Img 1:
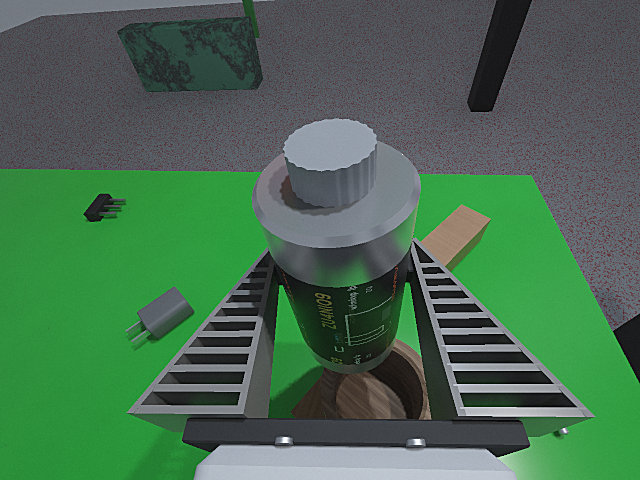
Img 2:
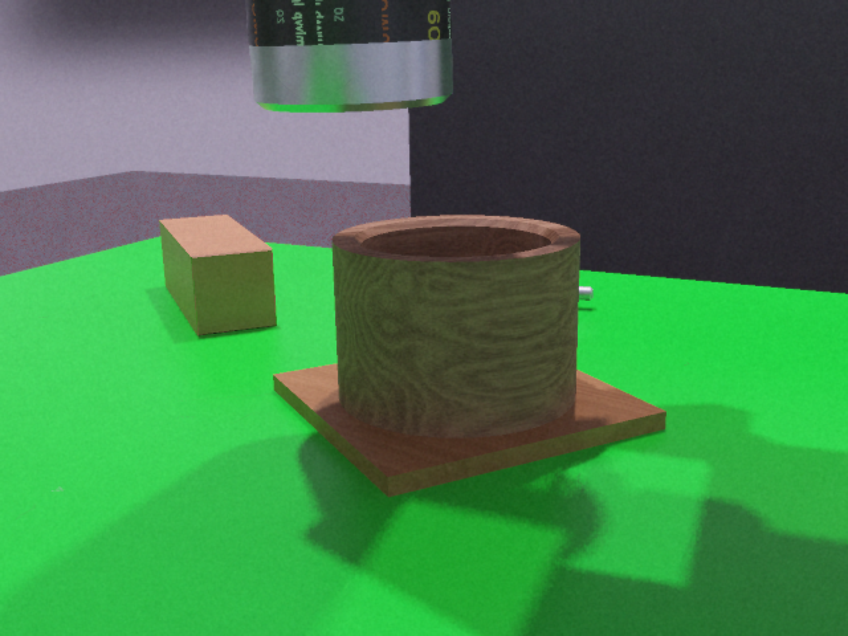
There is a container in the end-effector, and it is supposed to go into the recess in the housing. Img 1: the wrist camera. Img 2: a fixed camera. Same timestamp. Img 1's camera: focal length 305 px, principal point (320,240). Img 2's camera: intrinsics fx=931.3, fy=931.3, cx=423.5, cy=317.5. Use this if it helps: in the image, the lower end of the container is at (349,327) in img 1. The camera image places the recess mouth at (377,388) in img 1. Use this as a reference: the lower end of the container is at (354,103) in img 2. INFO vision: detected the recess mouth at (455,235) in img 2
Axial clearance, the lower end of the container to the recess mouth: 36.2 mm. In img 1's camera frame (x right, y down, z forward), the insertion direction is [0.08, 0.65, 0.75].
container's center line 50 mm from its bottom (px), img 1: (343,275)
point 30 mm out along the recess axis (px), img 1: (381,371)
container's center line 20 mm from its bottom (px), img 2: (349,21)
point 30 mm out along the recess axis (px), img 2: (454,124)
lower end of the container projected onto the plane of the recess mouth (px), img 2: (359,242)
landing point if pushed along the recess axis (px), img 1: (349,351)

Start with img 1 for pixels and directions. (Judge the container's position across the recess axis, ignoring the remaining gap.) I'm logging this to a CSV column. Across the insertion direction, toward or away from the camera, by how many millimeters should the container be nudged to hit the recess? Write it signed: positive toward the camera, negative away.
19.0

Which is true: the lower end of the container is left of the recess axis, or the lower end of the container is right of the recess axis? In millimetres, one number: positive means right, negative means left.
-18.9

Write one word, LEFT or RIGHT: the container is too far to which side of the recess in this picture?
LEFT

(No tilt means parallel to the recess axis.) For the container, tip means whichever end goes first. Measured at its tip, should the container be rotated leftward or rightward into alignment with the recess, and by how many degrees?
Leftward, 2°

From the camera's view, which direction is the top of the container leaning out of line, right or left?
Left

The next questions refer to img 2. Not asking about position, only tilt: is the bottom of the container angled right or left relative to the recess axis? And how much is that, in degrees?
right, 1 deg
